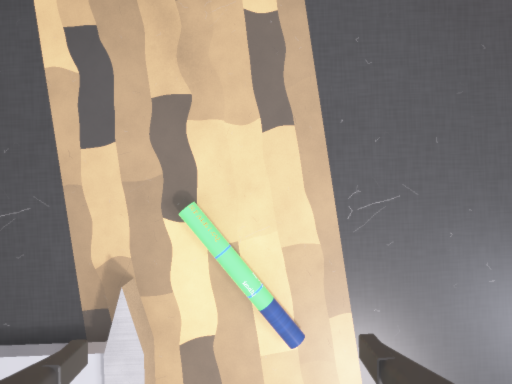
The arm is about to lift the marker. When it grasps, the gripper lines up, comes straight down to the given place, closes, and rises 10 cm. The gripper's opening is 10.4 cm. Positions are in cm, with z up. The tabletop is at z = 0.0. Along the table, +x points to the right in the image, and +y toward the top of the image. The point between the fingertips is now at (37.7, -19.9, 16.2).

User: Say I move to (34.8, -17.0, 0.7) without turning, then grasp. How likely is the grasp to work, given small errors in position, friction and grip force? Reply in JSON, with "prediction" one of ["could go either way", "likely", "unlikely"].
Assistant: {"prediction": "could go either way"}

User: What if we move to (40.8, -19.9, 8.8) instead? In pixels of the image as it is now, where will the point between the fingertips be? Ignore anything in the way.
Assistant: (284, 294)

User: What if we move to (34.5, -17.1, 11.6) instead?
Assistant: (165, 256)

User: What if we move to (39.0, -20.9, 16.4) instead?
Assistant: (257, 377)
